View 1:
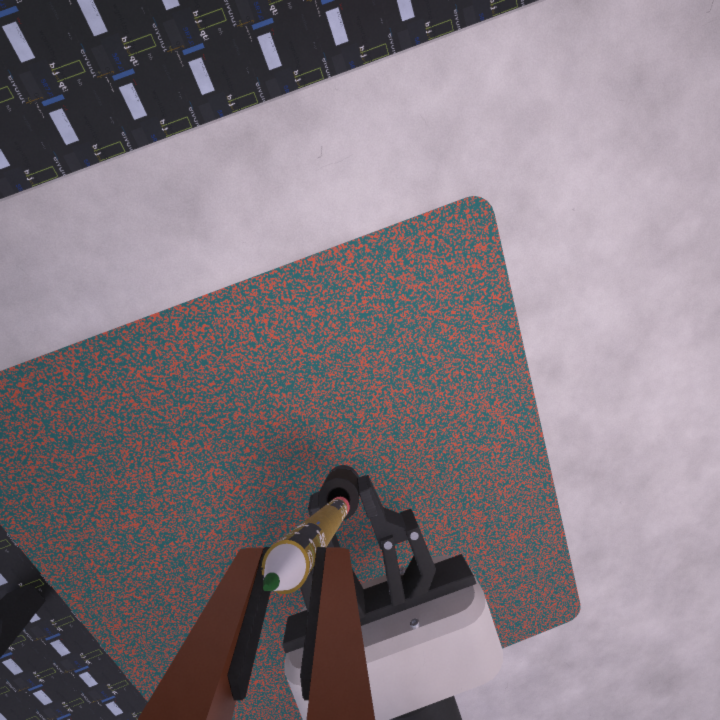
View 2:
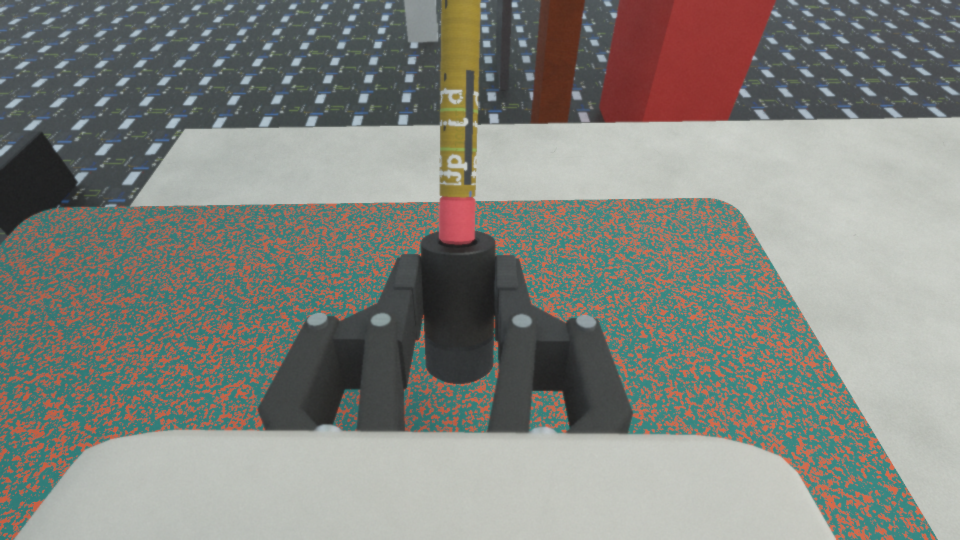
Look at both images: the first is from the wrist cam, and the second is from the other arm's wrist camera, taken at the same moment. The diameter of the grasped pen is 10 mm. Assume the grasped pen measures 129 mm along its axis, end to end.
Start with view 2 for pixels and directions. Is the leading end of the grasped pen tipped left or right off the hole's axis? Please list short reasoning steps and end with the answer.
Leading end at (456, 241)
50 mm back along its center line: (460, 51)
If it were straight, that would be at (453, 47)
The difference has a component of 6.4 px right
At about 3.97 px/mm, that's 6.4 / 3.97 = 1.6 mm
Its rear end leans asin(1.6 / 50) = 2° that way, so its leading end points left
So: Left

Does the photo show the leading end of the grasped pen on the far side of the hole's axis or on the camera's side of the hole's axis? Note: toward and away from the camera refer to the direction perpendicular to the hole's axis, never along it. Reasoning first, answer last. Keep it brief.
View 2: leading end at (456, 241), hole at (458, 240)
View 1: leading end at (340, 506), hole at (338, 499)
Let g be the gap along the axis, d the offset away from view 2's camera, and s the offset to the right in view 2
s ≈ -0.4 mm
In view 2 it looks -0.4 mm out along the axis: 0.95 g + 0.32 d = -0.4
In view 1 it looks 3.2 mm out along the axis: 0.25 g - 0.76 d - 0.6 s = 3.2
Solving: g = 0.8 mm, d = -3.6 mm
So: Camera's side

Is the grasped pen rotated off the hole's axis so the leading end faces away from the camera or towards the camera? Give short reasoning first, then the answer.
If it were straight, the grasped pen would be seen about 71° from end-on
It's seen about 80° from end-on
Its rear end leans 80 - 71 = 9° away from the camera, so its leading end points towards the camera
So: Towards
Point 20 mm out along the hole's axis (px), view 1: (335, 510)
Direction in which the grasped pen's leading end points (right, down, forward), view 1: [0.04, 0.29, 0.96]
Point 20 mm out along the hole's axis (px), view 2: (457, 171)
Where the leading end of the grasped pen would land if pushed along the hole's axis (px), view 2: (456, 244)
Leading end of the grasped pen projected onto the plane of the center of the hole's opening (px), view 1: (340, 506)

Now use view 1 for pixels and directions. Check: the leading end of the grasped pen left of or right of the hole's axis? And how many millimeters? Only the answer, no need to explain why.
Right, 1.8 mm

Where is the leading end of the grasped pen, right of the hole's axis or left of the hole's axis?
Right
